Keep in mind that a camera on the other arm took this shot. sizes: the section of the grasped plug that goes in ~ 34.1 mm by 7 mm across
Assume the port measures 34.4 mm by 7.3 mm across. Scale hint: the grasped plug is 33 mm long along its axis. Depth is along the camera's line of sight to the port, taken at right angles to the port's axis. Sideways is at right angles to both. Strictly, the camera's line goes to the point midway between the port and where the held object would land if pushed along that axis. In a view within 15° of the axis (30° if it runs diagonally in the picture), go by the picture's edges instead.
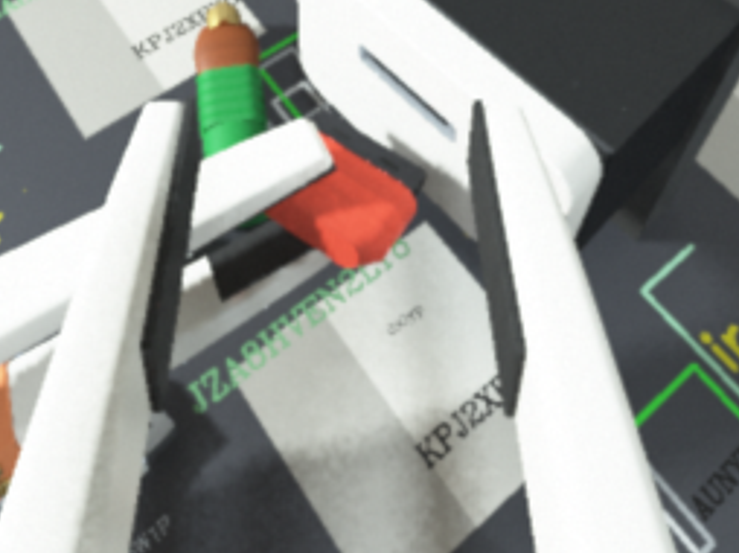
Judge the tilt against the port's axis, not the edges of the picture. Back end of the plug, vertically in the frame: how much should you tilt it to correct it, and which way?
8°, up

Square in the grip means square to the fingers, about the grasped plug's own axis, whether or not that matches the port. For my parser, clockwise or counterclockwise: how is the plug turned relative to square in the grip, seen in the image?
clockwise

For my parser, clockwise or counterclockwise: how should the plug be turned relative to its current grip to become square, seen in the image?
counterclockwise

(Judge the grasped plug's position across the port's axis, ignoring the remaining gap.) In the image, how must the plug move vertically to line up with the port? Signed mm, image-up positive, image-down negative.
+5.0 mm

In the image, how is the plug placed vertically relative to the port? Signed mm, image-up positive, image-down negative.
-5.0 mm

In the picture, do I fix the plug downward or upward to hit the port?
Fix it upward in the picture.

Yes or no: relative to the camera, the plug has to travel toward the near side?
Yes

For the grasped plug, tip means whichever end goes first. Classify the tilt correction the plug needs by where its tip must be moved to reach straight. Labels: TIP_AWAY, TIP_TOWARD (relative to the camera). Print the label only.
TIP_TOWARD

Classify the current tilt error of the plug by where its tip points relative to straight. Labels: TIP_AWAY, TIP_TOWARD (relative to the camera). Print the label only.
TIP_AWAY

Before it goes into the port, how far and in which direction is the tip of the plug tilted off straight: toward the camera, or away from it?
19° away from the camera
